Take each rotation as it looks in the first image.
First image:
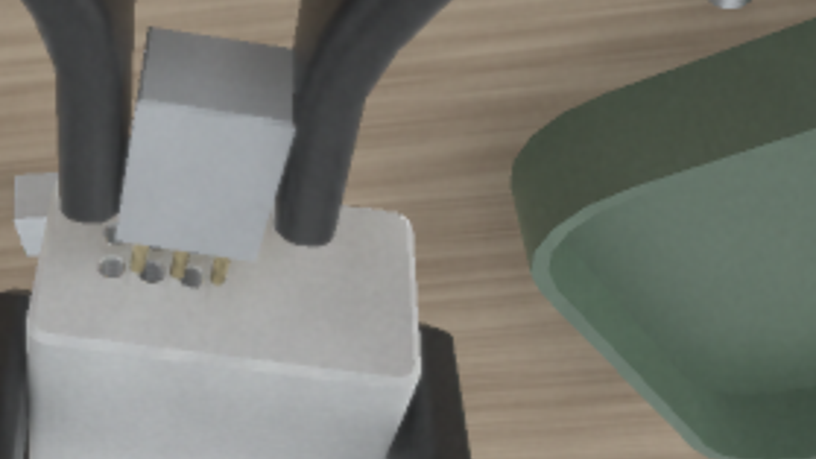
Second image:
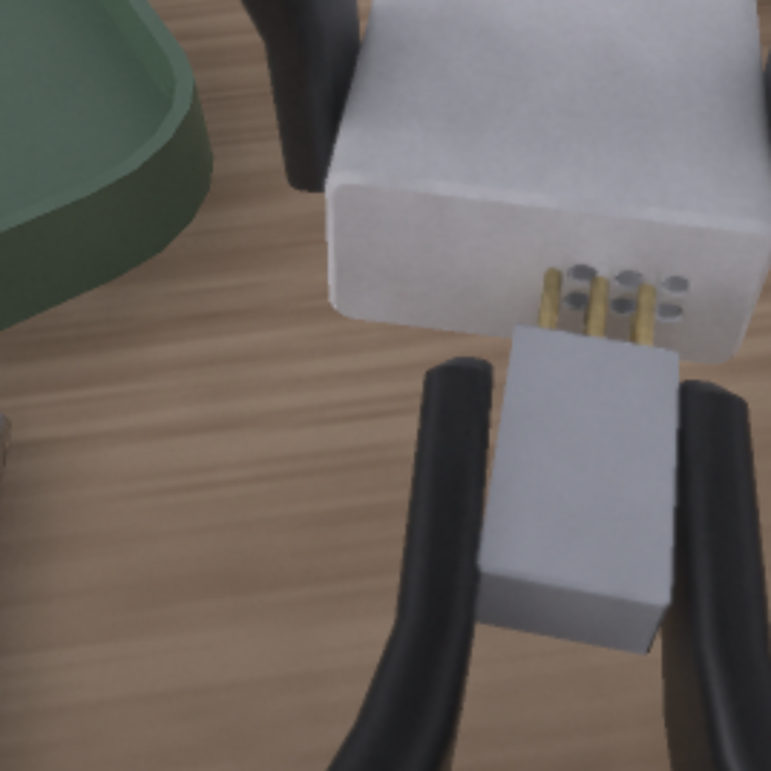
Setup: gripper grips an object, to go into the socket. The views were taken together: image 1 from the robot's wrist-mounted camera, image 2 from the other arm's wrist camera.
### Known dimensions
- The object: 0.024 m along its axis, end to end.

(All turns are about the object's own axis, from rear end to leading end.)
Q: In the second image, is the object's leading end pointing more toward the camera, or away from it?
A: Away
